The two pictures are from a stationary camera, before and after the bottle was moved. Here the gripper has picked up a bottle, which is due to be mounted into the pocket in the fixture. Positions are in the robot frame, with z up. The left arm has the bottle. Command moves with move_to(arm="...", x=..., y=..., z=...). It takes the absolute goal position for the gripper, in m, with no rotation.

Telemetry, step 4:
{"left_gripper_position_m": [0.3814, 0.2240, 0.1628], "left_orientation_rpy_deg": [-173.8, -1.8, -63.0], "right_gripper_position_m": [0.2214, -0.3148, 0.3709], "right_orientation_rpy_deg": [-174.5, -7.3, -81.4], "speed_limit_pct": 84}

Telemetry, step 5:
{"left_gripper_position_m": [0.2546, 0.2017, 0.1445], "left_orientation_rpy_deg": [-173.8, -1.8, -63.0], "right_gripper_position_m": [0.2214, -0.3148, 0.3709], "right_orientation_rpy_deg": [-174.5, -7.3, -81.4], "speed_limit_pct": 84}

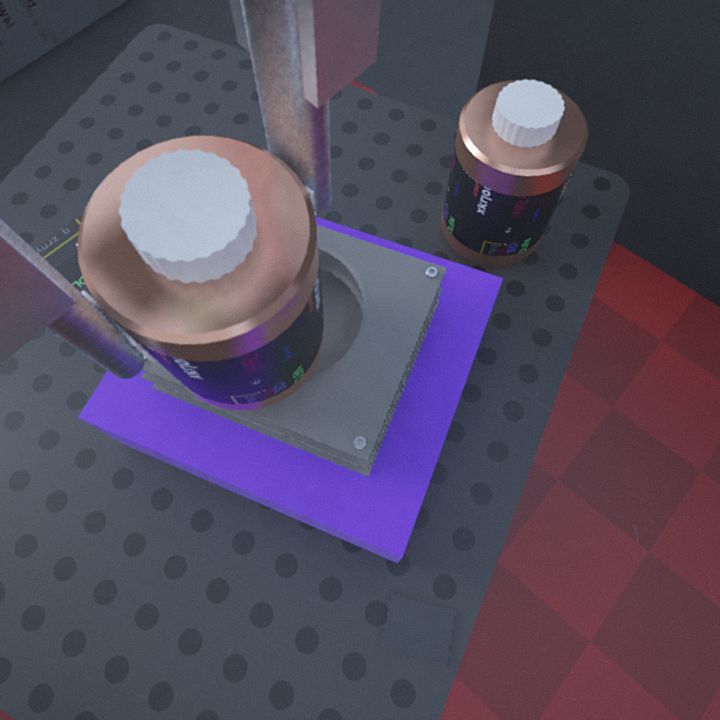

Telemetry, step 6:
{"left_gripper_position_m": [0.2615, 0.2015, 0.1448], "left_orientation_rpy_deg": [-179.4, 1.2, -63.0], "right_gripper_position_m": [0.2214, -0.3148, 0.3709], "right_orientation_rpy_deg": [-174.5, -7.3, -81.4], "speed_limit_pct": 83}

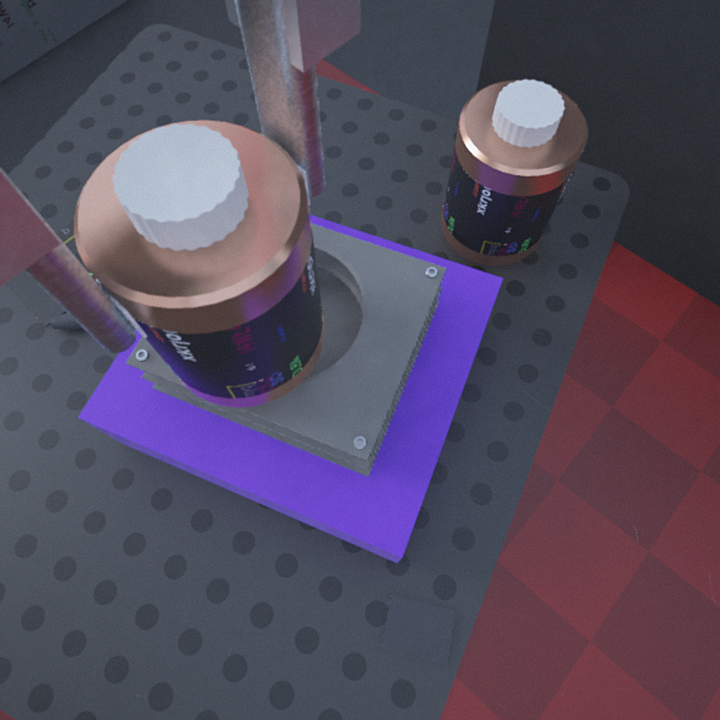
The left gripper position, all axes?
[0.2615, 0.2015, 0.1448]
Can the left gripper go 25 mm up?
move_to(arm="left", x=0.2615, y=0.2015, z=0.1698)
